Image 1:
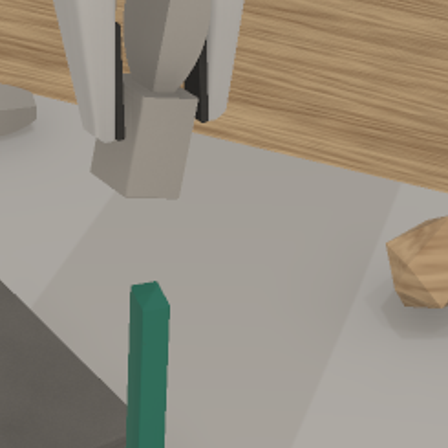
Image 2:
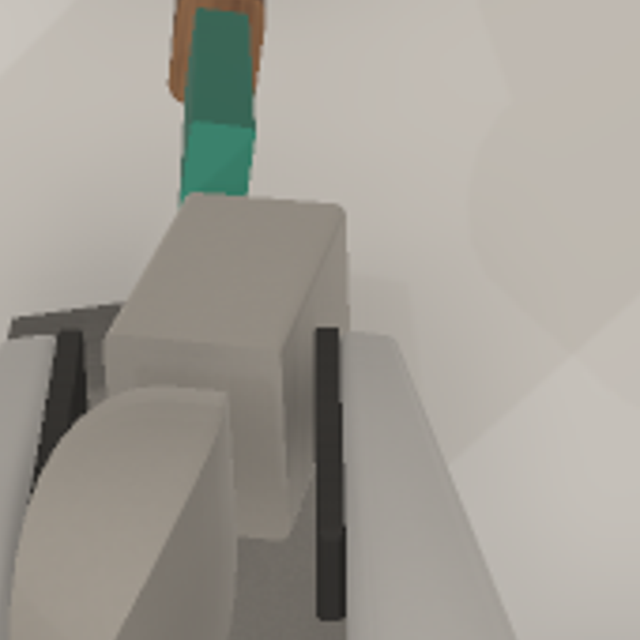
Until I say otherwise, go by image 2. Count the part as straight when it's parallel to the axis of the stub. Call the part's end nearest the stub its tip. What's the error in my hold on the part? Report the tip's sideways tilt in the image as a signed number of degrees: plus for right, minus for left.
16°
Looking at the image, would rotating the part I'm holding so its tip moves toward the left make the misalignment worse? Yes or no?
No
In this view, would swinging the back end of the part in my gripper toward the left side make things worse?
Yes
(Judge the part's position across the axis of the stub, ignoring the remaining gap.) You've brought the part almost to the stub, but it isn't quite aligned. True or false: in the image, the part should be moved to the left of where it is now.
True
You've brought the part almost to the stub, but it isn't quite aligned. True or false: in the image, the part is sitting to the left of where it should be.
False
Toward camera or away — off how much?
1 mm away from the camera.
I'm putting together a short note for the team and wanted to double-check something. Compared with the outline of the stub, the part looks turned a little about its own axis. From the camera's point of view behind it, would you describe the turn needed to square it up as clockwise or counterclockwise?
Clockwise
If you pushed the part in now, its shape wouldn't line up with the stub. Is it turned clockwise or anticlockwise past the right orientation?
It's turned anticlockwise past it.
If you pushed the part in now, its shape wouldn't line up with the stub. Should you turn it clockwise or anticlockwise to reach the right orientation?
Turn it clockwise.
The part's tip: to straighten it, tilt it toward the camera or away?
Away, by 12°.
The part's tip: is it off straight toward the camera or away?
Toward, by 12°.
